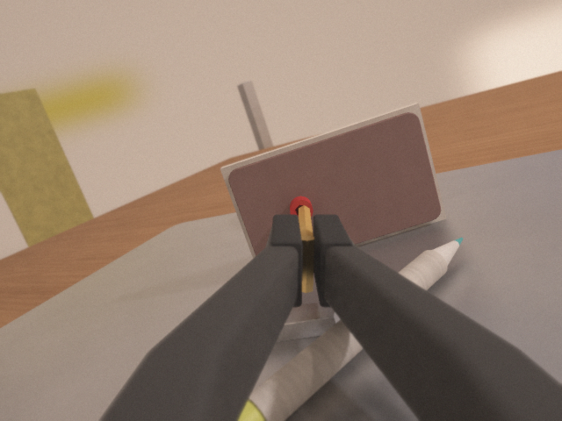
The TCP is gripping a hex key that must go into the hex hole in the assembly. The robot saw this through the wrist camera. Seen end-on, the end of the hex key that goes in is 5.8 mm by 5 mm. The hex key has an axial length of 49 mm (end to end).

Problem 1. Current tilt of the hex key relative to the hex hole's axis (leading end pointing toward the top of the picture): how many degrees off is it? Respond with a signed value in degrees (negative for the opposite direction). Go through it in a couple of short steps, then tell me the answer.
Leading end at (303, 211)
30 mm back along its center line: (305, 231)
If it were straight, that would be at (308, 230)
The difference has a component of 0.8 px toward the bottom of the picture
At about 2.51 px/mm, that's 0.8 / 2.51 = 0.3 mm
Its rear end leans asin(0.3 / 30) = 1° that way, so its leading end points toward the top of the picture
Answer: 1

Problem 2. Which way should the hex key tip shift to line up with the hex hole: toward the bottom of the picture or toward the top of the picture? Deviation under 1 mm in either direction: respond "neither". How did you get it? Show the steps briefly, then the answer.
Leading end at (303, 211), hex hole at (301, 211)
Gap along the axis ≈ 1.7 mm
Pushed straight in, it lands at (303, 210)
Its miss has a component of 0.8 px toward the top of the picture
Scale that way ≈ 2.14 px/mm
Offset = 0.8 / 2.14 = 0.4 mm
Answer: neither

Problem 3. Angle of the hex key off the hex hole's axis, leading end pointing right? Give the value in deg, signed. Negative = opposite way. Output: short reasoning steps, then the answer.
Leading end at (303, 211)
30 mm back along its center line: (305, 231)
If it were straight, that would be at (308, 230)
The difference has a component of 2.6 px left
At about 2.63 px/mm, that's 2.6 / 2.63 = 1.0 mm
Its rear end leans asin(1.0 / 30) = 2° that way, so its leading end points right
Answer: 2

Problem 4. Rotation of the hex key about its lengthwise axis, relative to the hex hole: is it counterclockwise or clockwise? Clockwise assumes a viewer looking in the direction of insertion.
Clockwise
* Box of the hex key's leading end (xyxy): [298, 205, 309, 217]
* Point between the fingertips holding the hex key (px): (305, 241)
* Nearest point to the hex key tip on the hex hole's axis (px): (301, 212)
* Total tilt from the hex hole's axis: 2°
